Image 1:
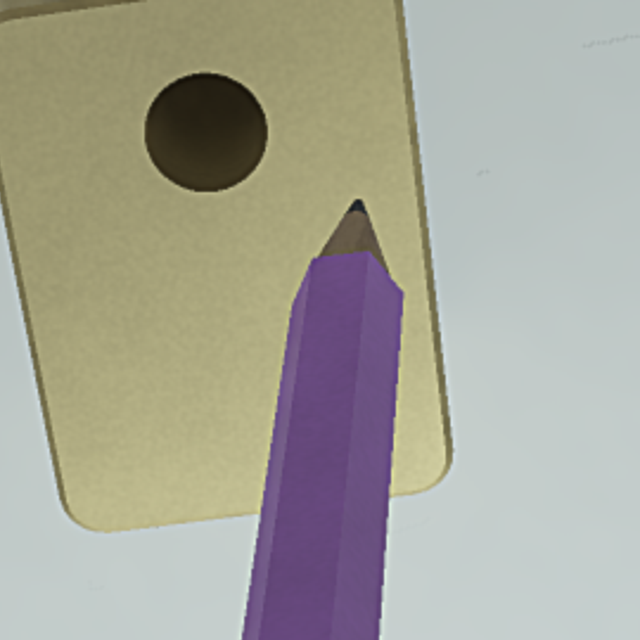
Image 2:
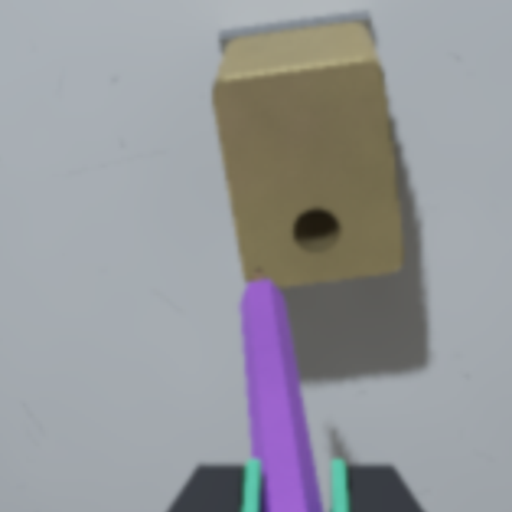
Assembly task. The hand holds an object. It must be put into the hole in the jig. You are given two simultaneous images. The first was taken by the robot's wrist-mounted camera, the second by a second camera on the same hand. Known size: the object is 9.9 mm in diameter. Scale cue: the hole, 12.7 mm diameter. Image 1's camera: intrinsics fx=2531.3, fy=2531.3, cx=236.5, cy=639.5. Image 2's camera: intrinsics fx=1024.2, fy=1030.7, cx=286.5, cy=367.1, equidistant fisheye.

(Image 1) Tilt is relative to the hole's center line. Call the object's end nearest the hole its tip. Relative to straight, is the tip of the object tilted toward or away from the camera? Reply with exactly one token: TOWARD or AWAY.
TOWARD
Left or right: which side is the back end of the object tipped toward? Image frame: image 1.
Left
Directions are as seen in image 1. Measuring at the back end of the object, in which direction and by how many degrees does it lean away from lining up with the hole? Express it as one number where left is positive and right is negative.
+5°
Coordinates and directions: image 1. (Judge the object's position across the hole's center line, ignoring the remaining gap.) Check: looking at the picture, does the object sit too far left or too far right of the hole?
Too far right
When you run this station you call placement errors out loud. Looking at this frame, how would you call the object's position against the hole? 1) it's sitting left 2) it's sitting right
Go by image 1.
2
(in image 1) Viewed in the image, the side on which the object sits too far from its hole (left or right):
Right
